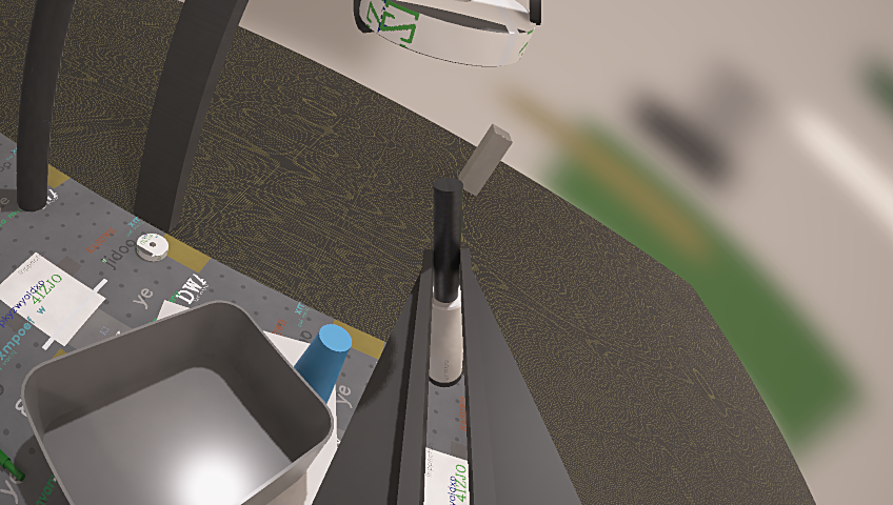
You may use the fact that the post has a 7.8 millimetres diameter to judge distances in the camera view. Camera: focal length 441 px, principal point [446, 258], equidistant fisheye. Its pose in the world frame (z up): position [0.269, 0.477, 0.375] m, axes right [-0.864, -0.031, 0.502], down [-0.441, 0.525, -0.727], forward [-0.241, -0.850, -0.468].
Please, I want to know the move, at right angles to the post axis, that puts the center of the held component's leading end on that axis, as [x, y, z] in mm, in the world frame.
[-2.0, 3.9, 0.6]
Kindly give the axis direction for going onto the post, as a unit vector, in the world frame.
[-0.48, -0.10, -0.87]
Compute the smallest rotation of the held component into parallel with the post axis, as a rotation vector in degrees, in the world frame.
[10, 15, -8]
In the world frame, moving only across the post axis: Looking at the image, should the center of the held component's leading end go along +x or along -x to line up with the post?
-x
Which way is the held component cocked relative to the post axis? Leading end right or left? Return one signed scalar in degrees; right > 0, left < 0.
-15.0
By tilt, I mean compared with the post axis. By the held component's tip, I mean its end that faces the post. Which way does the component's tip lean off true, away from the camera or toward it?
Away
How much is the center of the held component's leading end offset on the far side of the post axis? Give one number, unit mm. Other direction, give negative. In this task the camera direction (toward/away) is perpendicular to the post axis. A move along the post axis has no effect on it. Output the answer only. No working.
4.0
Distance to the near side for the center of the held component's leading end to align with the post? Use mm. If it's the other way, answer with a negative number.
4.0
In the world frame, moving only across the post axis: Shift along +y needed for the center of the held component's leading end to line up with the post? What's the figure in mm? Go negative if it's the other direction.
3.9
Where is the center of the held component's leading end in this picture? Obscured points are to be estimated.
[443, 25]
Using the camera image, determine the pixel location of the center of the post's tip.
[448, 184]
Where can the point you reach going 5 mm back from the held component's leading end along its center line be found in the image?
[449, 6]
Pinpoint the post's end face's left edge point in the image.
[433, 184]
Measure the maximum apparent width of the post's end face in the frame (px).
30 px
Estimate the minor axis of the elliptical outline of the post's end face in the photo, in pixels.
14 px
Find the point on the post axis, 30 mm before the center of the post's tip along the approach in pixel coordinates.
[450, 71]
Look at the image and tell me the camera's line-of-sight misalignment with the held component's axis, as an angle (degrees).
69.7°
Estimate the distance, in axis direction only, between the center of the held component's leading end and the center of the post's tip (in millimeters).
40.5 mm
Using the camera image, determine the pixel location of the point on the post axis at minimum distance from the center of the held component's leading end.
[451, 28]
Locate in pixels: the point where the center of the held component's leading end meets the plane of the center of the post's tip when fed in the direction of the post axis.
[441, 177]
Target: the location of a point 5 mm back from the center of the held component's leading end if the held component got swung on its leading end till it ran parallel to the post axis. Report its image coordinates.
[443, 5]
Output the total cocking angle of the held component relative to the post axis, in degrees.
20.1°
